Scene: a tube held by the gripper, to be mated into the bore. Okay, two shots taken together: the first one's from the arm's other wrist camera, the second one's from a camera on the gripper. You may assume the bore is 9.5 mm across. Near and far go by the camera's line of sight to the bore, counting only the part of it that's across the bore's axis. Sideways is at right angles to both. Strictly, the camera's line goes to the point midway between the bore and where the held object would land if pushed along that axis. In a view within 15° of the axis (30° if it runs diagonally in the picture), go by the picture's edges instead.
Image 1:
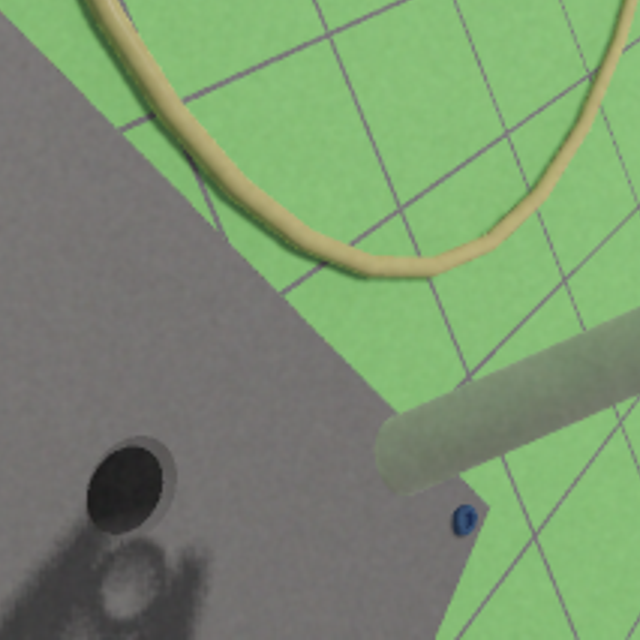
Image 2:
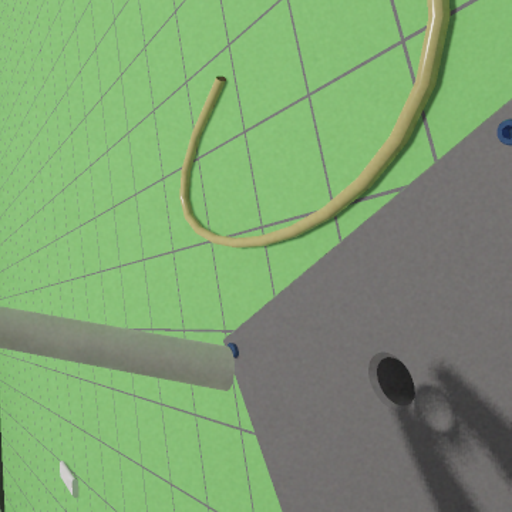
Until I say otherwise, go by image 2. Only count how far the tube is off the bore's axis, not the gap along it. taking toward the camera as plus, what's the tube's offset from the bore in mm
+3.8 mm
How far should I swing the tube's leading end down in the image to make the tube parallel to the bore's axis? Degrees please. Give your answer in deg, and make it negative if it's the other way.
-11
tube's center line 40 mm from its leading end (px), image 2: (26, 331)
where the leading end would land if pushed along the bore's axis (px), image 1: (164, 498)
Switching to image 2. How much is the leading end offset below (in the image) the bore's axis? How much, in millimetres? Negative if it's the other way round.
-2.5
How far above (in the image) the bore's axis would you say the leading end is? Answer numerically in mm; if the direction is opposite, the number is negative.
2.5
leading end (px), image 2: (226, 368)
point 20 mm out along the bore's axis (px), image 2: (293, 381)
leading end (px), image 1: (402, 455)
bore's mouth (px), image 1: (132, 488)
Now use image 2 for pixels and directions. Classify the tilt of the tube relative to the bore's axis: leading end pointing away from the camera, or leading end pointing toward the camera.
toward
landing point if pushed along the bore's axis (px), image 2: (401, 367)
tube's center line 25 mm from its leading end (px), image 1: (594, 370)
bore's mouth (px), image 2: (390, 381)
